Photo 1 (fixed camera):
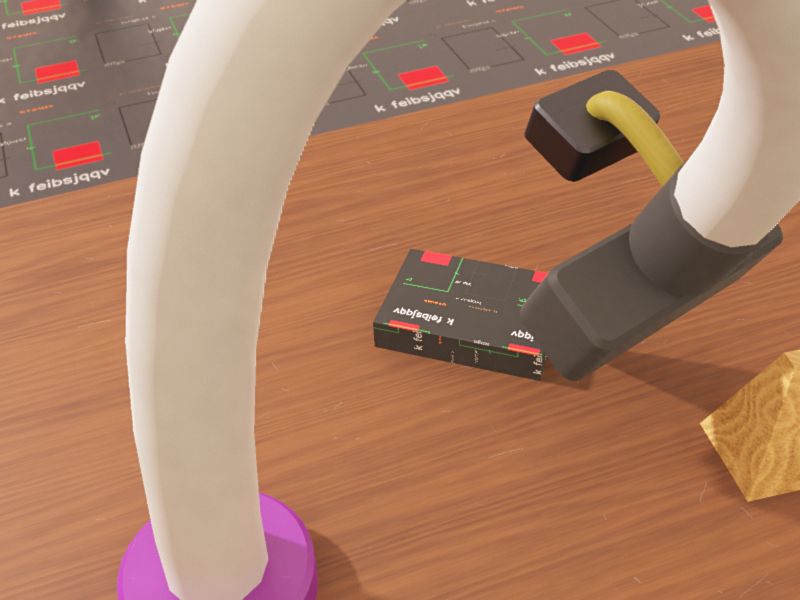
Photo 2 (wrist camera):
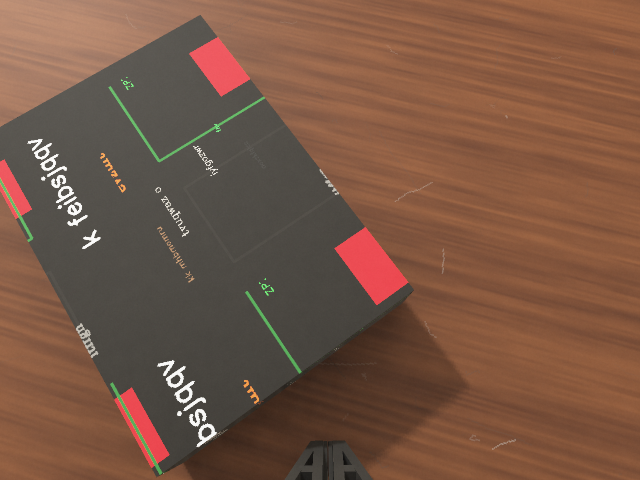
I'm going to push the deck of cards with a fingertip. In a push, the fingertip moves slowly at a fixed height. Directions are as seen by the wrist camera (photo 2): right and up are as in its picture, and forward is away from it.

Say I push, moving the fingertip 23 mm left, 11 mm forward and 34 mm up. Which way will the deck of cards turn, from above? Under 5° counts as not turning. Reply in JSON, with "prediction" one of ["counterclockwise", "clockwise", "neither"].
{"prediction": "neither"}
